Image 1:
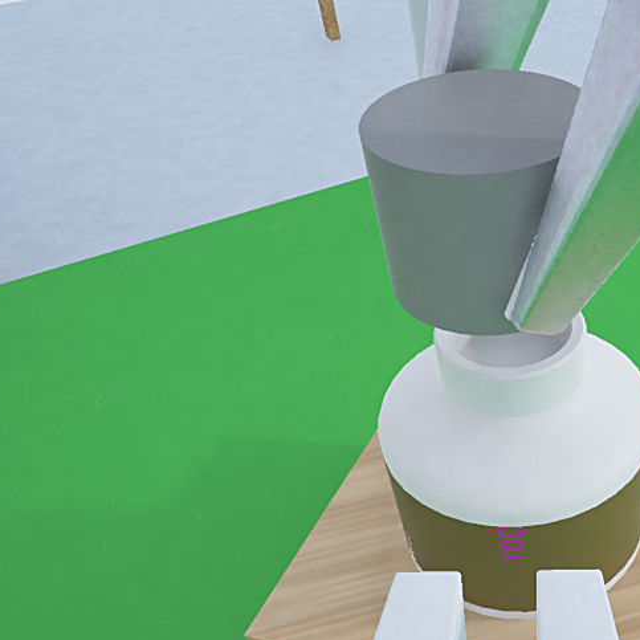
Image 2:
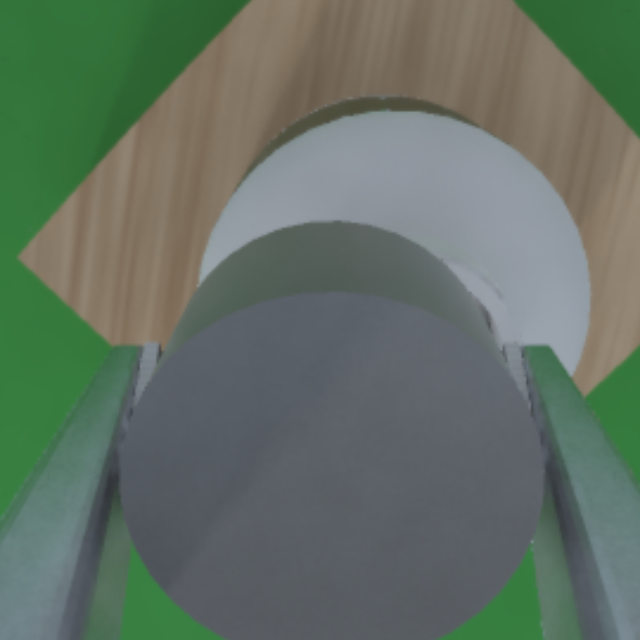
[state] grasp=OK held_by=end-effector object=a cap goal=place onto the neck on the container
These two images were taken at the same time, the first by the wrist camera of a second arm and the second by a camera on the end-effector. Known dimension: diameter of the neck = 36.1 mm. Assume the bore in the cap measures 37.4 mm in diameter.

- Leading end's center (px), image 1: (494, 273)
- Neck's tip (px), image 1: (509, 327)
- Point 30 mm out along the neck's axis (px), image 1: (500, 209)
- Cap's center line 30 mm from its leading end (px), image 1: (480, 121)
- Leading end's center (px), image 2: (331, 379)
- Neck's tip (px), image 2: (408, 365)
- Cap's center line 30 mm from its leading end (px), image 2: (331, 494)
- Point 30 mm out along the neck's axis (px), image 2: (427, 451)
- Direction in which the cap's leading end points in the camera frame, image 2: [0.00, -0.24, 0.97]
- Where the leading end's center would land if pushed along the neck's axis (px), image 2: (331, 321)
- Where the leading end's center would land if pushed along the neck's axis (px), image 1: (503, 364)
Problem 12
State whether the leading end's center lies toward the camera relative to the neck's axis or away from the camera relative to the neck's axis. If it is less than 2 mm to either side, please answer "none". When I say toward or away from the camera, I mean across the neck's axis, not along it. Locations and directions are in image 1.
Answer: Toward
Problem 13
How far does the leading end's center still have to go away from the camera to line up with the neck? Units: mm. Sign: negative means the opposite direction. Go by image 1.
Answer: +13.5
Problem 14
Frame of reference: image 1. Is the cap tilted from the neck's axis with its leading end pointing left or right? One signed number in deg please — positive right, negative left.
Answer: 0.0
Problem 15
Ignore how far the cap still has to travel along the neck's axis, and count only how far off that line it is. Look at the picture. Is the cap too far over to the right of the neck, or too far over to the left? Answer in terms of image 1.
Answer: left
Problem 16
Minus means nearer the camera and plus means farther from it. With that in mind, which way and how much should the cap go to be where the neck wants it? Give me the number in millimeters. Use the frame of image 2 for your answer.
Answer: +8.5 mm
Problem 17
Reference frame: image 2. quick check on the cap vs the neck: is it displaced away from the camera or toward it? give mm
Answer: toward the camera, 8.5 mm
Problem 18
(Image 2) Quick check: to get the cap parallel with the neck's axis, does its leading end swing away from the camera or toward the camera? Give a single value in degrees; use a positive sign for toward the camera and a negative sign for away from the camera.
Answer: 0.0
